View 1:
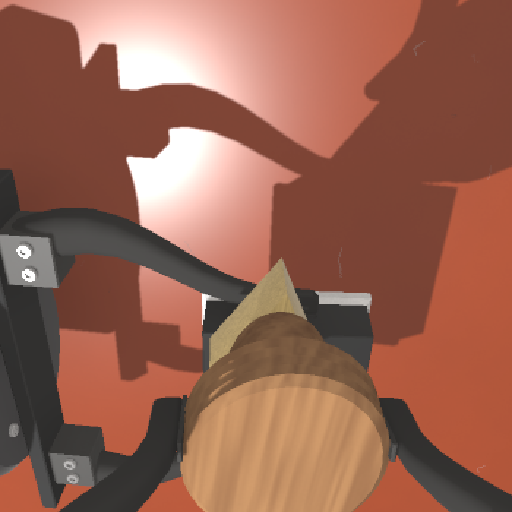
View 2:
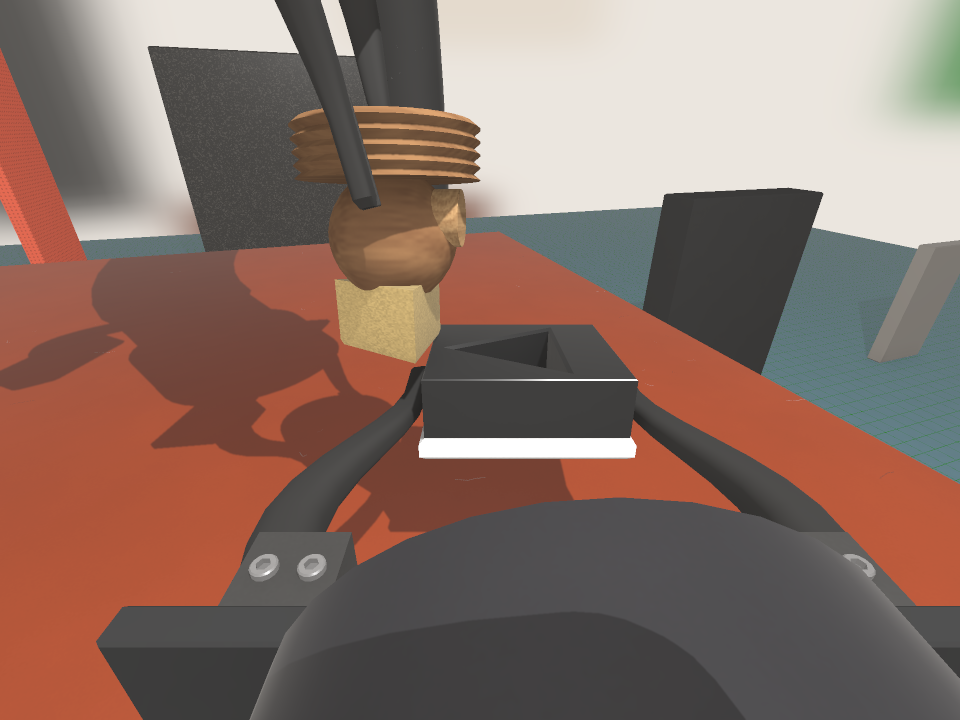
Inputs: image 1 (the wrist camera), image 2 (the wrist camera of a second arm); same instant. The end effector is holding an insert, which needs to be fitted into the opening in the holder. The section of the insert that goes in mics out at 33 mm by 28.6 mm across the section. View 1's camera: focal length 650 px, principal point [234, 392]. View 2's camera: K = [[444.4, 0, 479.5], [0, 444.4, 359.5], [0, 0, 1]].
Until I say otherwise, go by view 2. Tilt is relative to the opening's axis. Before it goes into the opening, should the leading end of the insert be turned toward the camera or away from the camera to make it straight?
away
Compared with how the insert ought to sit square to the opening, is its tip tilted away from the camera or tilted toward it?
Toward it
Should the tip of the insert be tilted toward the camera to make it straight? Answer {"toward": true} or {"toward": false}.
{"toward": false}
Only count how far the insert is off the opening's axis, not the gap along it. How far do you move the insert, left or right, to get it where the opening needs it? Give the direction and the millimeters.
38.7 mm right
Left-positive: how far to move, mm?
-38.7 mm
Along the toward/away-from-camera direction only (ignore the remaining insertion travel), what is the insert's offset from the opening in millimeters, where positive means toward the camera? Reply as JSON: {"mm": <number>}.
{"mm": 4.2}
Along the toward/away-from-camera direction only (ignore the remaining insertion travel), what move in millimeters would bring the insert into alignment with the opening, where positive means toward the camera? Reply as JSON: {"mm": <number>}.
{"mm": -4.2}
